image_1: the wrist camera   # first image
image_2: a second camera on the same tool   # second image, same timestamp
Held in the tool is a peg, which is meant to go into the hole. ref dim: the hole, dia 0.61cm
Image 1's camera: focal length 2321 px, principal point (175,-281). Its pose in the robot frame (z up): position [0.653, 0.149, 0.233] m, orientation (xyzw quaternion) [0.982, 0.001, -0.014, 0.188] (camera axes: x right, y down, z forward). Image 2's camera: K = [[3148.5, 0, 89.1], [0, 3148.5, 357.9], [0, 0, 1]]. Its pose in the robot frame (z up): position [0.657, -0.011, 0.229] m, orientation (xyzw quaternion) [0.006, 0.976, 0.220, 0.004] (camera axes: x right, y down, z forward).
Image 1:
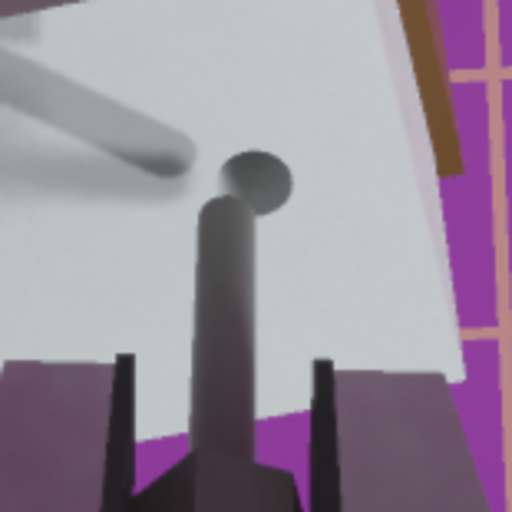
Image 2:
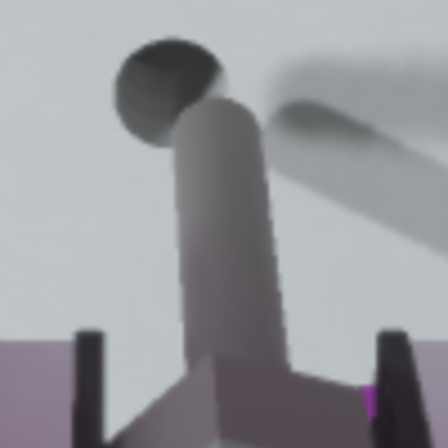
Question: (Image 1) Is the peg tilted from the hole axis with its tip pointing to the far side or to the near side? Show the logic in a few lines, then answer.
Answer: If it were straight, the peg would be seen about 34° from end-on
It's seen about 32° from end-on
Its tail end leans 34 - 32 = 2° to the near side, so its tip points to the far side
Answer: far side

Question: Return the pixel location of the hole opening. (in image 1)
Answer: (254,183)

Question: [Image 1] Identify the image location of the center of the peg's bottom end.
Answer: (227,217)

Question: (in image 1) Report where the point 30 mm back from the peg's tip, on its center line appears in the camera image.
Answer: (221,468)

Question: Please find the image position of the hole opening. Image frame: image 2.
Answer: (171,94)

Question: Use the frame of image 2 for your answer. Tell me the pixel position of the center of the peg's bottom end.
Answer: (216,135)

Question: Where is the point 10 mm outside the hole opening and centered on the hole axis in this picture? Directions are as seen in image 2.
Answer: (175,166)

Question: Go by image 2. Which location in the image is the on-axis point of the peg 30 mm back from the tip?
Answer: (242,415)

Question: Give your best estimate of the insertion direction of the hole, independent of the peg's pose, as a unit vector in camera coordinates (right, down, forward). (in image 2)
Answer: [0.01, -0.43, 0.90]

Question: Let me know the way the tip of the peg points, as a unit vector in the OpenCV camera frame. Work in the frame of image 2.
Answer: [0.00, -0.46, 0.89]

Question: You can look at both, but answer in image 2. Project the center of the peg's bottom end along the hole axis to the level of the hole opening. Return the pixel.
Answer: (213,98)

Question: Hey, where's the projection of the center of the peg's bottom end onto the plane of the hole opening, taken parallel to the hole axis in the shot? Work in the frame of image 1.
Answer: (227,180)
